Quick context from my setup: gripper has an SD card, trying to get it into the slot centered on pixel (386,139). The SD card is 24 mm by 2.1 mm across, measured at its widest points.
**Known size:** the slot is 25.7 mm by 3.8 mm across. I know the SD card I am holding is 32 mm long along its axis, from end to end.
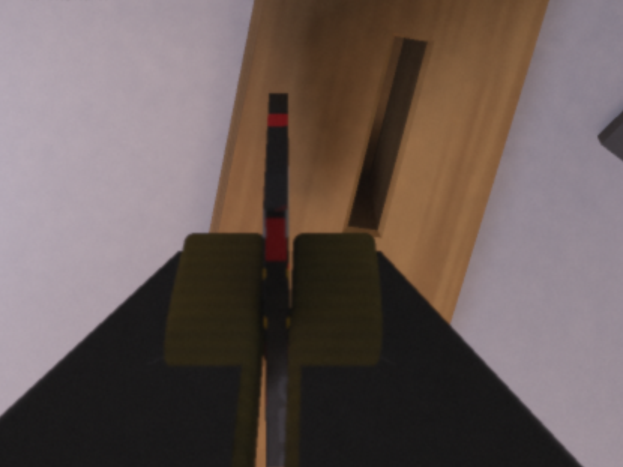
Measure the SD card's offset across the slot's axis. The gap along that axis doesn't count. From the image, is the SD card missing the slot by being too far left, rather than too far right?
Yes
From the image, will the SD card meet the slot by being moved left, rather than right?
No
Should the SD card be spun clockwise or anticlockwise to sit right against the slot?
clockwise
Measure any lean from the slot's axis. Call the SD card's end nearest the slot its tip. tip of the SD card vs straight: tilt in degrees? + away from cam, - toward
+11°
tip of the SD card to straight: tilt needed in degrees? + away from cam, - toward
-11°
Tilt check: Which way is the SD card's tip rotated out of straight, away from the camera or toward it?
The tip is rotated 11° away from the camera.
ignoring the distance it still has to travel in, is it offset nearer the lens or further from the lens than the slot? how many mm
further from the lens, 0.7 mm
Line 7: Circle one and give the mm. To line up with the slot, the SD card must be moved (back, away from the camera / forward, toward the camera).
Forward, toward the camera, 0.7 mm
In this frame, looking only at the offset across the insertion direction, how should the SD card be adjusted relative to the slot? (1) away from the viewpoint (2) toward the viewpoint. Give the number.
2
